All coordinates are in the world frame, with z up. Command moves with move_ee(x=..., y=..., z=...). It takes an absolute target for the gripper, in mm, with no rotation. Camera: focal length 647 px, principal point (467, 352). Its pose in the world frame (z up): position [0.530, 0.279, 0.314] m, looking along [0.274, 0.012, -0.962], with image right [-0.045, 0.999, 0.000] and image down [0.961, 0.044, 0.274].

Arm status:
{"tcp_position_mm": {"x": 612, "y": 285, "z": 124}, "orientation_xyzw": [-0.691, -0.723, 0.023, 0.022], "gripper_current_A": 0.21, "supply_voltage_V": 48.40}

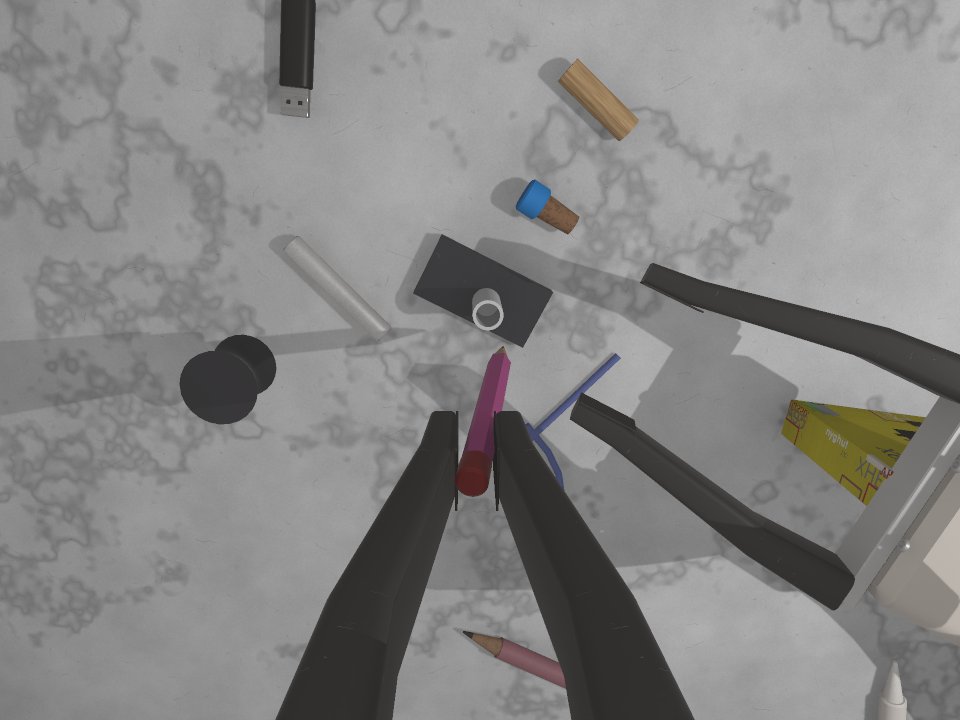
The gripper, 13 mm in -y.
move_ee(x=612, y=272, z=124)
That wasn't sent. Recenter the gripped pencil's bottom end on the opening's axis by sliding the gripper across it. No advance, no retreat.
move_ee(x=598, y=278, z=124)
